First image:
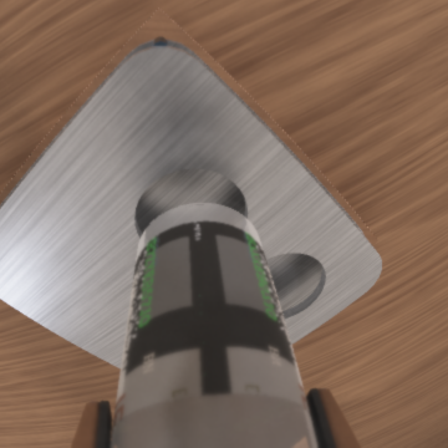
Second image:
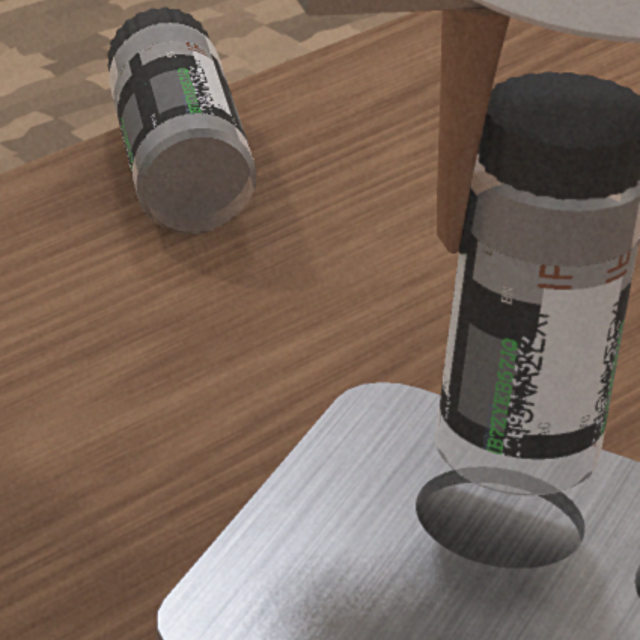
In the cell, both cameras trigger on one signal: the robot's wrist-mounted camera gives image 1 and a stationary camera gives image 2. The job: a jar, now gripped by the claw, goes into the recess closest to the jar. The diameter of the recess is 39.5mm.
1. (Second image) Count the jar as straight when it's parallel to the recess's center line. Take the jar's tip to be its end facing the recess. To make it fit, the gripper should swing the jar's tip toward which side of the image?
Left
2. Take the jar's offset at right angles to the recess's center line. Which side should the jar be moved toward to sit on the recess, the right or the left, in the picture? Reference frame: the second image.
left
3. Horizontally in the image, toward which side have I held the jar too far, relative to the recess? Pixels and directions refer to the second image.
The right.
